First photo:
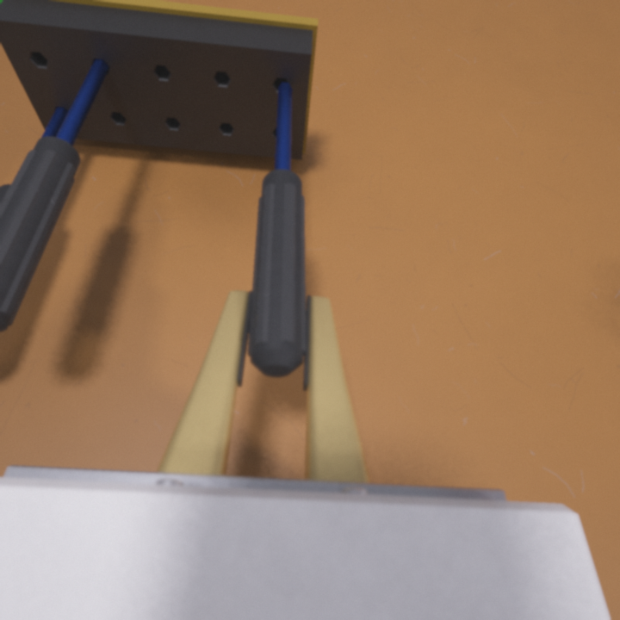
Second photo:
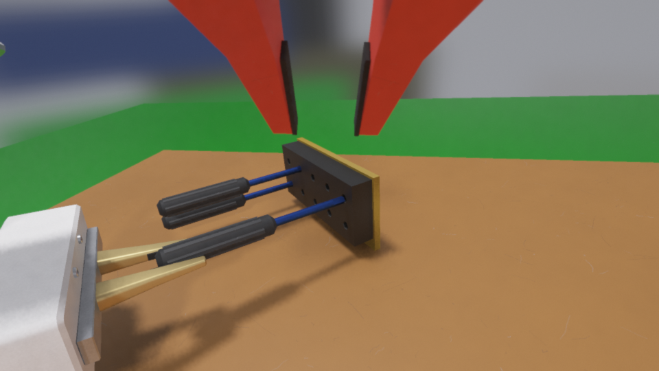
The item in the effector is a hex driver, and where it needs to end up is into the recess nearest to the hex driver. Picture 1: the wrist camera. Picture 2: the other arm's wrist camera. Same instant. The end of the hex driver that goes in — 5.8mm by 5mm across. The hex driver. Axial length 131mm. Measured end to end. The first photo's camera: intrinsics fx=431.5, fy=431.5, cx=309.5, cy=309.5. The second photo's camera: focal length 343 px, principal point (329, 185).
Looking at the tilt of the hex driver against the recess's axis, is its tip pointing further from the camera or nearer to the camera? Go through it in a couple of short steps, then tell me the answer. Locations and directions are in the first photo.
Tip at (285, 88)
50 mm back along its center line: (282, 165)
If it were straight, that would be at (277, 169)
The difference has a component of 4.5 px nearer to the camera
At about 2.15 px/mm, that's 4.5 / 2.15 = 2.1 mm
Its back end leans asin(2.1 / 50) = 2° that way, so its tip points further from the camera
So: further
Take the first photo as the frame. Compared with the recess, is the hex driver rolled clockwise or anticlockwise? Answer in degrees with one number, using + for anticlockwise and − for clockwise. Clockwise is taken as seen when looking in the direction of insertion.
0
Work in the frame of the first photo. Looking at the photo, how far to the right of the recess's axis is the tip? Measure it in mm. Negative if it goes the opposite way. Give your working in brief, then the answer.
Tip at (285, 88), recess at (281, 85)
Gap along the axis ≈ 1.8 mm
Pushed straight in, it lands at (285, 85)
Its miss has a component of 4.4 px to the right
Scale that way ≈ 2.36 px/mm
Offset = 4.4 / 2.36 = 1.9 mm
So: 1.9
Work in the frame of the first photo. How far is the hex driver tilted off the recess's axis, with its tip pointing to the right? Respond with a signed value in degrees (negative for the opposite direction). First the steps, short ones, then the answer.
Tip at (285, 88)
50 mm back along its center line: (282, 165)
If it were straight, that would be at (277, 169)
The difference has a component of 5.4 px to the right
At about 2.76 px/mm, that's 5.4 / 2.76 = 2.0 mm
Its back end leans asin(2.0 / 50) = 2° that way, so its tip points to the left
So: -2
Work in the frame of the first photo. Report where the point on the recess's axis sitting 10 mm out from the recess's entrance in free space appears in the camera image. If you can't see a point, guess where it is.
(279, 99)
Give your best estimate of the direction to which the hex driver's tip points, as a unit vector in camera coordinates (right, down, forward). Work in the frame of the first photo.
[-0.01, -0.84, 0.54]
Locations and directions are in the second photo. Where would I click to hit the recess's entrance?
(343, 198)
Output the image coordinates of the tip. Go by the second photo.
(343, 199)
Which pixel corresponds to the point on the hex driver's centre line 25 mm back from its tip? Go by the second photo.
(315, 209)
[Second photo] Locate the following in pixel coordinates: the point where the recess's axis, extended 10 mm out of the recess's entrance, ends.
(332, 202)
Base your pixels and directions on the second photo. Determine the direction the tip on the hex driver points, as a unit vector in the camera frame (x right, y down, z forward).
[0.83, -0.26, 0.49]
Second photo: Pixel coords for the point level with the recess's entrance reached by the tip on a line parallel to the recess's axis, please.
(345, 198)
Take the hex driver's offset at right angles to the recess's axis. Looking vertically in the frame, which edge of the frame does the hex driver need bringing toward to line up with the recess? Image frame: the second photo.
The top edge
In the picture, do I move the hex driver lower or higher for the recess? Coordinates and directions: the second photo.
Move it higher in the picture.
